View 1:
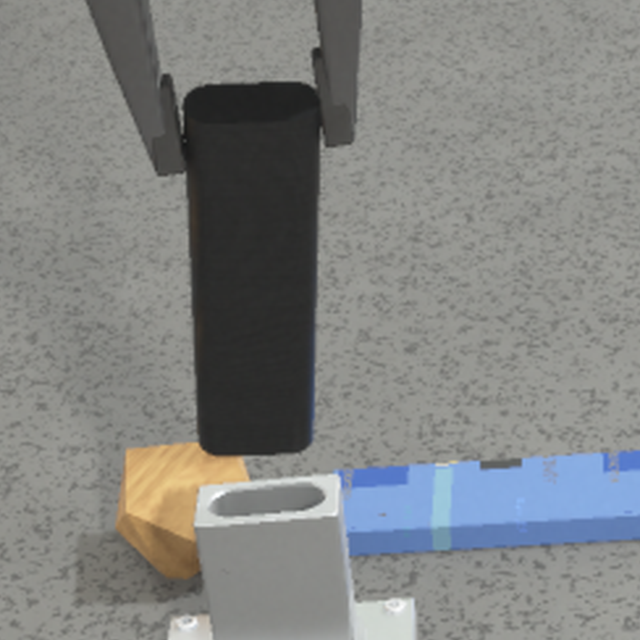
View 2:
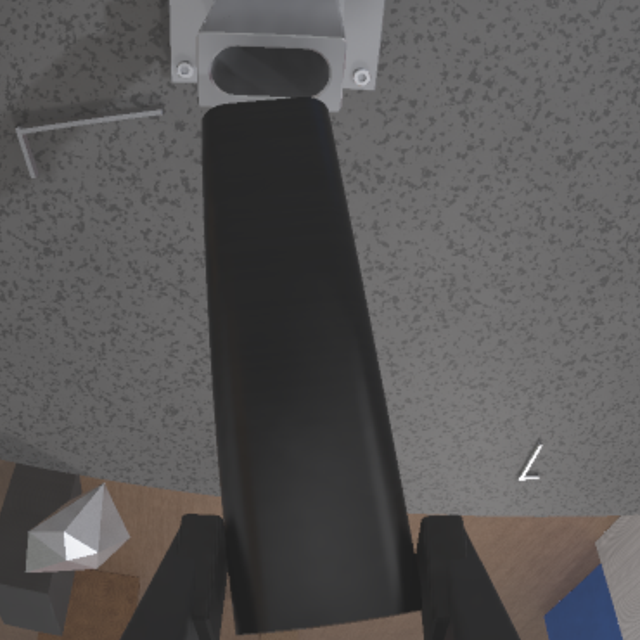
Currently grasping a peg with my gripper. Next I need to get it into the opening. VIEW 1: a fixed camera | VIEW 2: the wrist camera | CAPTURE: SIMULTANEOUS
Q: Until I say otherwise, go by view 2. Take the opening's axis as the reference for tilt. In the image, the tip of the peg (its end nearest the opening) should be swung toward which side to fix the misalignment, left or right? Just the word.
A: right

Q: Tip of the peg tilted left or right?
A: Left

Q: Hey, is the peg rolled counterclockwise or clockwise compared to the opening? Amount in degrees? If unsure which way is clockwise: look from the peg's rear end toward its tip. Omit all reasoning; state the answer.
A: 4° counterclockwise

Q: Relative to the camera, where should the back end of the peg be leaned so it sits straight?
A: Toward the camera

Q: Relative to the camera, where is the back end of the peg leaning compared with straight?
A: Away from the camera

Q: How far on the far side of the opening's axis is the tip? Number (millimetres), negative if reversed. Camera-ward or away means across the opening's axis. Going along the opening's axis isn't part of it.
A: 3.8

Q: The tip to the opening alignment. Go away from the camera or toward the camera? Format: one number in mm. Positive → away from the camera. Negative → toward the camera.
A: -3.8

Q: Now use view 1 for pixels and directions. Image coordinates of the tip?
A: [255, 436]

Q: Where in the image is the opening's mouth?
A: [266, 499]

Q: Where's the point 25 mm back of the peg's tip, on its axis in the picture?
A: [254, 370]

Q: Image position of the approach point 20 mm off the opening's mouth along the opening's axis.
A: [257, 434]

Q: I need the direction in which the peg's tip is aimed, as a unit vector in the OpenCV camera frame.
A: [0.01, 0.55, 0.83]

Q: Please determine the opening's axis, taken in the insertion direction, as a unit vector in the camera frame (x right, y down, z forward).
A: [0.13, 0.79, 0.59]

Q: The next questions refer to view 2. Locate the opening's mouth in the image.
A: [270, 73]

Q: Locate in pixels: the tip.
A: [265, 120]

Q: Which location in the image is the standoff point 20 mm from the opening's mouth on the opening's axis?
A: [266, 102]

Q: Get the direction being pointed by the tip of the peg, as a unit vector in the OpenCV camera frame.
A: [-0.14, -0.82, 0.55]

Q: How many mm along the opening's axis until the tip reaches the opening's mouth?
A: 21.4 mm

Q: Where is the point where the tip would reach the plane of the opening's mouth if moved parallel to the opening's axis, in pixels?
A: [269, 86]

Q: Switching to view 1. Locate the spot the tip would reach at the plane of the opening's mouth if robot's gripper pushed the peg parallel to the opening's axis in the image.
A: [266, 506]
